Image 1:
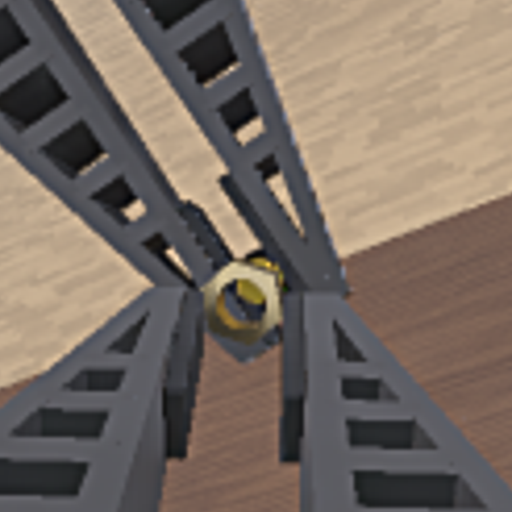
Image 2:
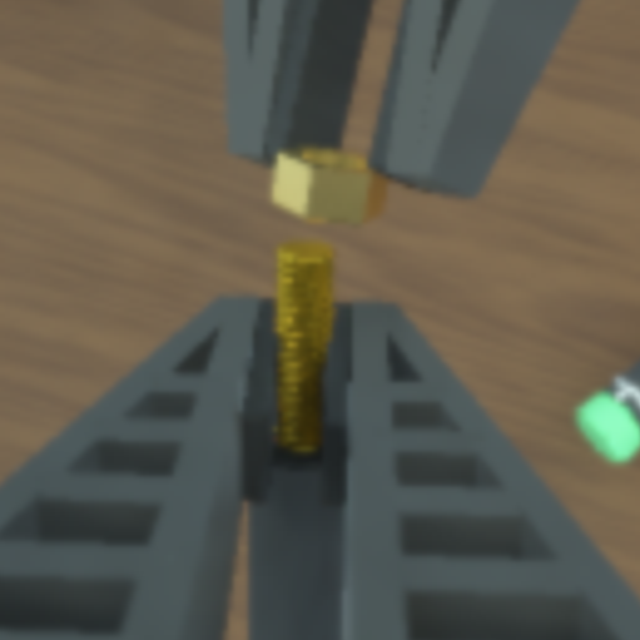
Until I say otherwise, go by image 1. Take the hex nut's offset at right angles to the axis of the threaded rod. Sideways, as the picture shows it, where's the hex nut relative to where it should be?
Too far left

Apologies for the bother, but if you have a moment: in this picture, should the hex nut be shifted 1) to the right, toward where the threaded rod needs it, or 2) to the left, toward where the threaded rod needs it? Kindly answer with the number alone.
1

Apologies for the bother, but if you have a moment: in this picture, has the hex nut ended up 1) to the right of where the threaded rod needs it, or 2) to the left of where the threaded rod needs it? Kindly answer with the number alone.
2

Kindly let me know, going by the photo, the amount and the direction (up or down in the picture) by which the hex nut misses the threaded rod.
Down, 2.3 mm

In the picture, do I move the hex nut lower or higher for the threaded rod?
Move it higher in the picture.

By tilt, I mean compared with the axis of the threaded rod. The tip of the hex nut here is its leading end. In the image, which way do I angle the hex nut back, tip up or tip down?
Tip down
